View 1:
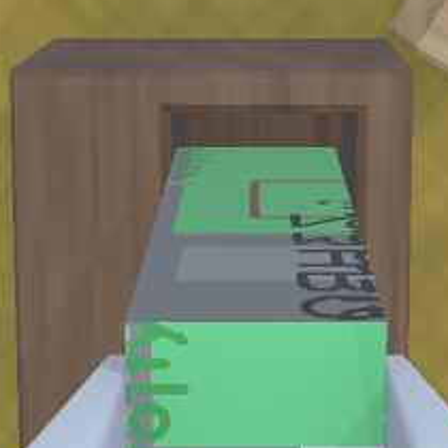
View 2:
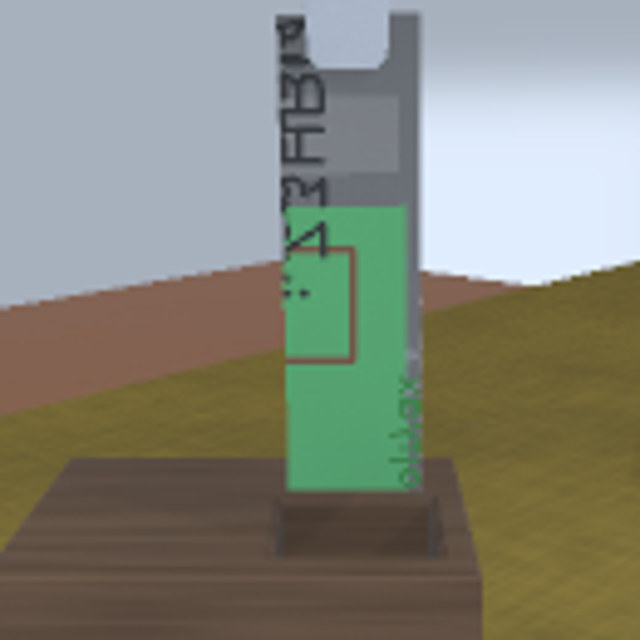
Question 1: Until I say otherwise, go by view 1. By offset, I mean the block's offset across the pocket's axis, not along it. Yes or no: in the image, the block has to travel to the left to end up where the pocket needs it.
No
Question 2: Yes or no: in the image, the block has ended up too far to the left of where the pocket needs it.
Yes
